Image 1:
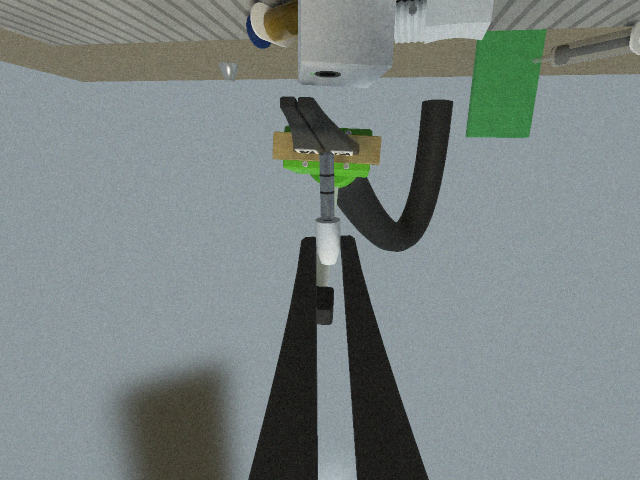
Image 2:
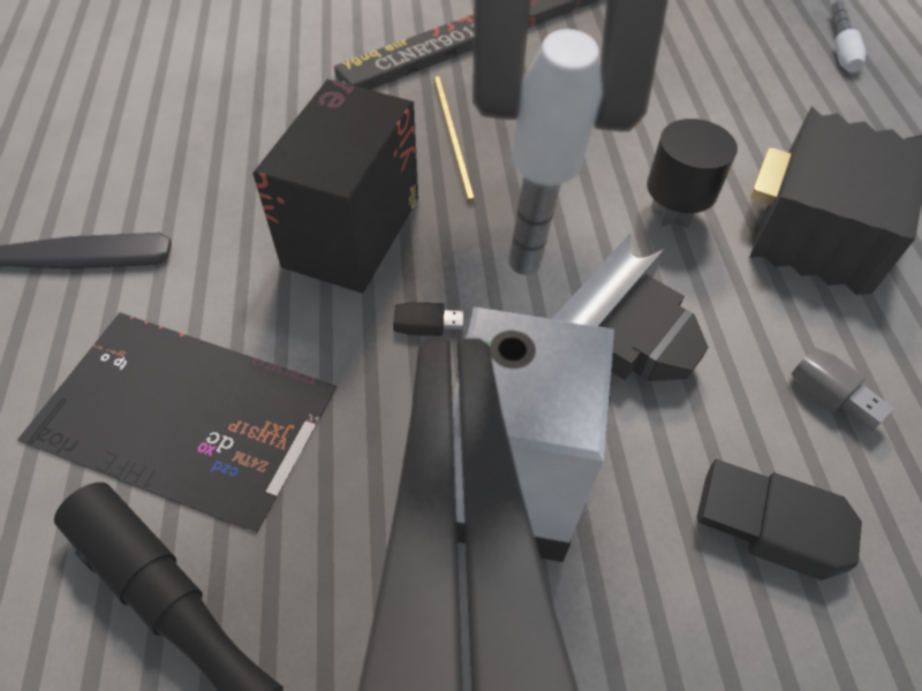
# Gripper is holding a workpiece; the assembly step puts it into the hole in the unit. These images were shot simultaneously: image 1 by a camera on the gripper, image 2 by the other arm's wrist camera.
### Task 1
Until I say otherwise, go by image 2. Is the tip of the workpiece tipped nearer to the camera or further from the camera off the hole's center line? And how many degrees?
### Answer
6 degrees further
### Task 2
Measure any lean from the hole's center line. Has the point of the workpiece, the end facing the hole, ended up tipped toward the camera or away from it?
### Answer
Away from it
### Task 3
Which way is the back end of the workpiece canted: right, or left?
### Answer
It's canted right.
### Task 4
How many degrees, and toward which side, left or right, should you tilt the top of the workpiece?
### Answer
3 degrees, left
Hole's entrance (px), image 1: (327, 74)
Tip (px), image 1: (326, 151)
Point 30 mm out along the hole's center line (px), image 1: (326, 151)
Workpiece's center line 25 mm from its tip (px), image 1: (327, 209)
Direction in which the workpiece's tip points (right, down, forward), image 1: [-0.01, -0.94, -0.35]
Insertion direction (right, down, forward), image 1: [0.02, -0.97, -0.24]
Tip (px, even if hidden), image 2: (524, 264)
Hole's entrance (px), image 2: (512, 349)
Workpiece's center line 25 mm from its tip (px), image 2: (542, 178)
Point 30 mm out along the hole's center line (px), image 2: (523, 264)
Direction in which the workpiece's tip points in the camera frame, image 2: [-0.04, 0.47, 0.88]
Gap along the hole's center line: 30.1 mm
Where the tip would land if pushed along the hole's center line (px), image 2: (512, 349)
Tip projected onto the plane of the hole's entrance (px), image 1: (327, 74)
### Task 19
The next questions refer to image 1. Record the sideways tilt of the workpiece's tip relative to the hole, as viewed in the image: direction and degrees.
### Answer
Left, 2°
